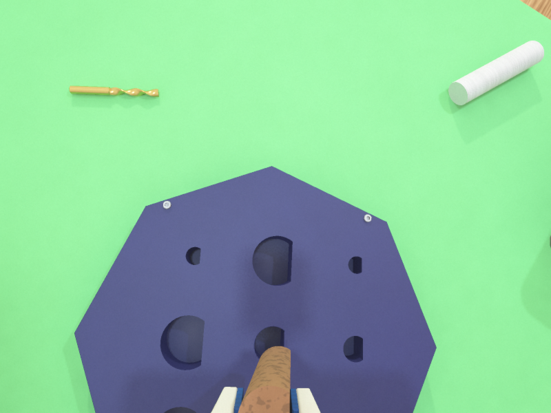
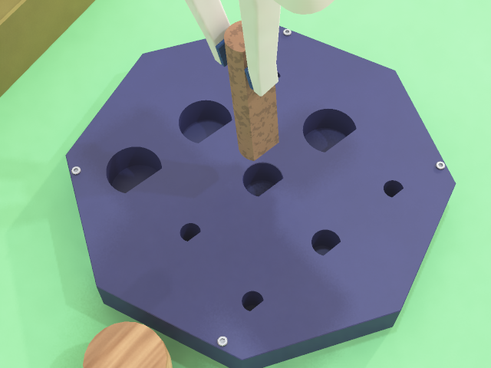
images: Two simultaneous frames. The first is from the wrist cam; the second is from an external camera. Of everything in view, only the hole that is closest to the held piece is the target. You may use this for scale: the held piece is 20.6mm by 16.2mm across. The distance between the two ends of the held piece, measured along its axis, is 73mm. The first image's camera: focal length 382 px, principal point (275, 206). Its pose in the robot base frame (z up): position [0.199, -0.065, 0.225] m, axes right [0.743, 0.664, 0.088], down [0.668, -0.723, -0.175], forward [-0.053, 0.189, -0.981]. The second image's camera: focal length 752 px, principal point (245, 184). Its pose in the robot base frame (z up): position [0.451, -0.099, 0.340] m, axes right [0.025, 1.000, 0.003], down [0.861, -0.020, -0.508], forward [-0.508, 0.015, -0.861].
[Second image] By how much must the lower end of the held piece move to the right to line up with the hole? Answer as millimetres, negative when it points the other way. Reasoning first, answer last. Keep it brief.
Tip at (258, 145), hole at (262, 179)
Gap along the axis ≈ 37.6 mm
Pushed straight in, it lands at (257, 183)
Its miss has a component of 5.2 px to the left
Scale that way ≈ 1.84 px/mm
Offset = 5.2 / 1.84 = 2.8 mm
Answer: 2.8
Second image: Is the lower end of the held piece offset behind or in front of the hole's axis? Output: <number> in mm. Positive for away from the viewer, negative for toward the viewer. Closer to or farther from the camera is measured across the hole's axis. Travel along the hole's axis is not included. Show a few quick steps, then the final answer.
Tip at (258, 145), hole at (262, 179)
Gap along the axis ≈ 37.6 mm
Pushed straight in, it lands at (257, 183)
Its miss has a component of 4.2 px toward the viewer
Scale that way ≈ 1.58 px/mm
Offset = 4.2 / 1.58 = 2.7 mm
Answer: -2.7
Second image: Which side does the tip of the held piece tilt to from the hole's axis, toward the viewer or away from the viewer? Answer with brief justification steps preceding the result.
Tip at (258, 145)
30 mm back along its center line: (254, 104)
If it were straight, that would be at (260, 109)
The difference has a component of 5.2 px away from the viewer
At about 1.73 px/mm, that's 5.2 / 1.73 = 3.0 mm
Its back end leans asin(3.0 / 30) = 6° that way, so its tip points toward the viewer
Answer: Toward
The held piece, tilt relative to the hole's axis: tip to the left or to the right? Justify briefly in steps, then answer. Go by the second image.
Tip at (258, 145)
30 mm back along its center line: (254, 104)
If it were straight, that would be at (260, 109)
The difference has a component of 5.4 px to the left
At about 2.14 px/mm, that's 5.4 / 2.14 = 2.5 mm
Its back end leans asin(2.5 / 30) = 5° that way, so its tip points to the right
Answer: Right
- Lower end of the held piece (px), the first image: (278, 367)
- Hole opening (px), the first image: (272, 345)
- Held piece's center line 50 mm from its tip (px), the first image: (273, 398)
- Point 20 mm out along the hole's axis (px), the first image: (275, 352)
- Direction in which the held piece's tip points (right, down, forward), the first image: [0.04, 0.19, 0.98]
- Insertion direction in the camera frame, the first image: [-0.09, 0.18, 0.98]
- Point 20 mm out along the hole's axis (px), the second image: (263, 159)
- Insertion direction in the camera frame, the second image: [0.00, 0.51, 0.86]
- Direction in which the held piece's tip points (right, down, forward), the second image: [0.08, 0.59, 0.80]
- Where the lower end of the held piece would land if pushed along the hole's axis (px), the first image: (272, 352)
